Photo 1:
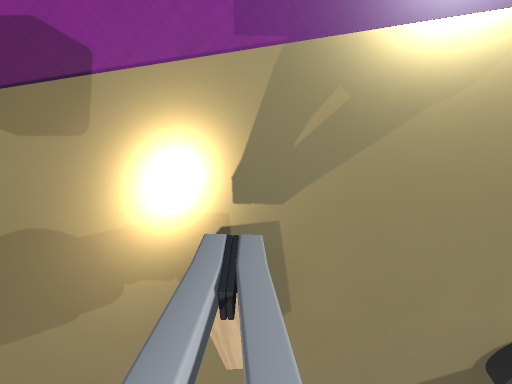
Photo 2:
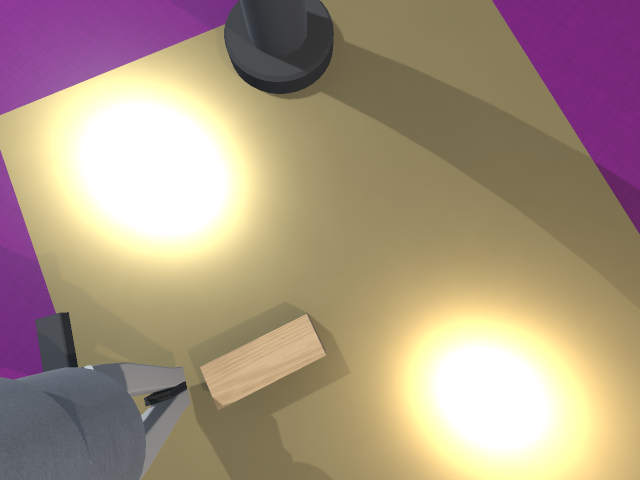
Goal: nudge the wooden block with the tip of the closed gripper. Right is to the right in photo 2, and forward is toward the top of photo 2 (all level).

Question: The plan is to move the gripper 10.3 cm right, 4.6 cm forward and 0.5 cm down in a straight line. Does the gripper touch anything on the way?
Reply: Yes
